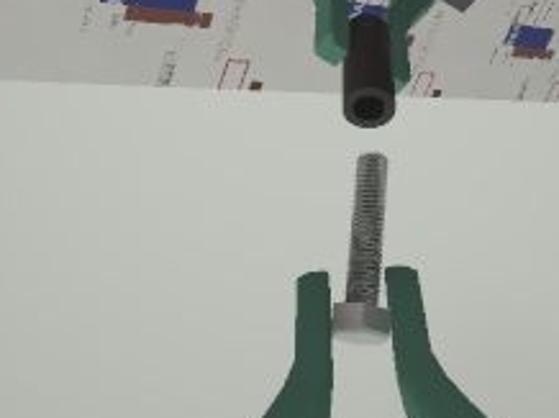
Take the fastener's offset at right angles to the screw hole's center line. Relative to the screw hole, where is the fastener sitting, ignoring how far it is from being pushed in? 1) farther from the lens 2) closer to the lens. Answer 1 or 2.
1
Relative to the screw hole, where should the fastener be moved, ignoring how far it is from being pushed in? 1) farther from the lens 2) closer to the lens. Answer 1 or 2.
2
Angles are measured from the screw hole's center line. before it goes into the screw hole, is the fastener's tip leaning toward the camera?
yes
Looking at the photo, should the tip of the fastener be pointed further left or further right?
It should be pointed further left.
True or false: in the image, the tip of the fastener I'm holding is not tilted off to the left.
True
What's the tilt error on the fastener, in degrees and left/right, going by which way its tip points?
6° right
